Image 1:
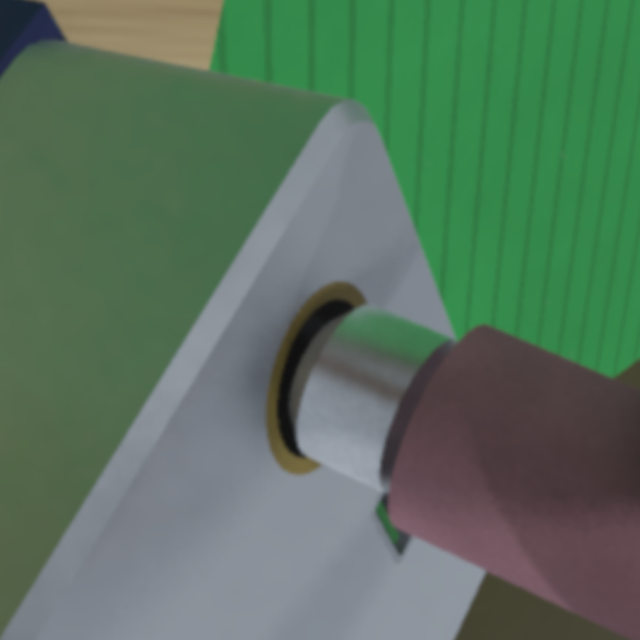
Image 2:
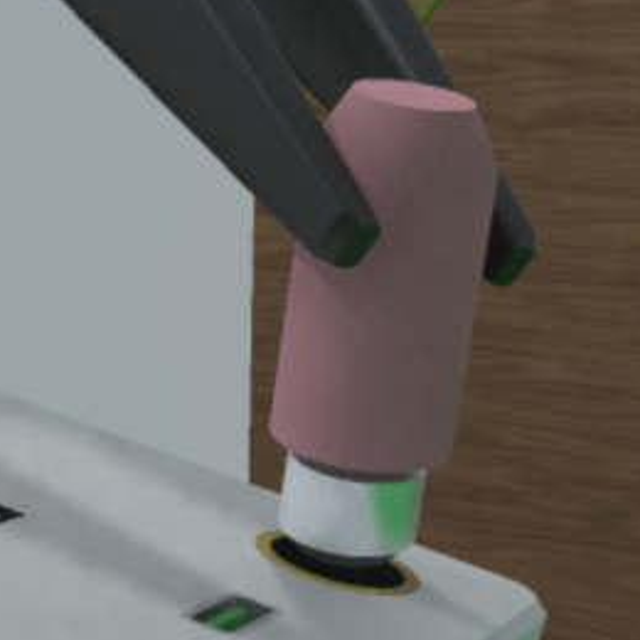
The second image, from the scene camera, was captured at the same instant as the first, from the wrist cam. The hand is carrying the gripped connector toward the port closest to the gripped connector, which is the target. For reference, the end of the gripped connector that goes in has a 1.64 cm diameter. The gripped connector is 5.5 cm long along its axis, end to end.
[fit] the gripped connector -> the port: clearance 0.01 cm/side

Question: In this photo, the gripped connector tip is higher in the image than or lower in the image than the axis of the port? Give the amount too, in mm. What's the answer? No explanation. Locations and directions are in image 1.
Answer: higher, 0.7 mm
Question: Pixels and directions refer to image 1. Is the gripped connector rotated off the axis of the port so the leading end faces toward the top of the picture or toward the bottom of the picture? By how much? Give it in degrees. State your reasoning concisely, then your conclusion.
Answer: Leading end at (320, 371)
30 mm back along its center line: (593, 494)
If it were straight, that would be at (600, 450)
The difference has a component of 44.5 px toward the bottom of the picture
At about 10.78 px/mm, that's 44.5 / 10.78 = 4.1 mm
Its rear end leans asin(4.1 / 30) = 8° that way, so its leading end points toward the top of the picture
Answer: up, 8°
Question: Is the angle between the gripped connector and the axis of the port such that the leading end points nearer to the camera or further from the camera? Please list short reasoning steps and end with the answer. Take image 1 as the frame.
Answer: If it were straight, the gripped connector would be seen about 62° from end-on
It's seen about 68° from end-on
Its rear end leans 68 - 62 = 6° further from the camera, so its leading end points nearer to the camera
Answer: nearer
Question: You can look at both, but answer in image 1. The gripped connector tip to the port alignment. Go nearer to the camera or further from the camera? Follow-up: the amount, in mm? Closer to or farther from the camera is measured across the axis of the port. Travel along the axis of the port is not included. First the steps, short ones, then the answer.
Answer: Image 1: leading end at (320, 371), port at (322, 378)
Image 2: leading end at (344, 546), port at (337, 562)
Let g be the gap along the axis, d the offset away from image 1's camera, and s the offset downward in image 1
s ≈ -0.7 mm
In image 1 it looks -0.4 mm out along the axis: 0.88 g + 0.47 d = -0.4
In image 2 it looks 1.9 mm out along the axis: 0.96 g - 0.27 d - 0.04 s = 1.9
Solving: g = 1.1 mm, d = -2.9 mm
Answer: further, 2.9 mm
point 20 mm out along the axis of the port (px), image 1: (499, 429)
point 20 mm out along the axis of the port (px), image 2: (384, 402)
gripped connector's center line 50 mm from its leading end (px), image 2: (407, 141)
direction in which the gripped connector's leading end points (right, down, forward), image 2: [-0.17, 0.94, 0.28]
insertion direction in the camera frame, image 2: [-0.29, 0.95, 0.14]
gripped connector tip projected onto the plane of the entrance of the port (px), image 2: (341, 555)
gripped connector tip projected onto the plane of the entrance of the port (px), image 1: (310, 368)
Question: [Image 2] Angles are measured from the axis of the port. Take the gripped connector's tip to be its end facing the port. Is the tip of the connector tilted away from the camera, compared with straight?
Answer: Yes
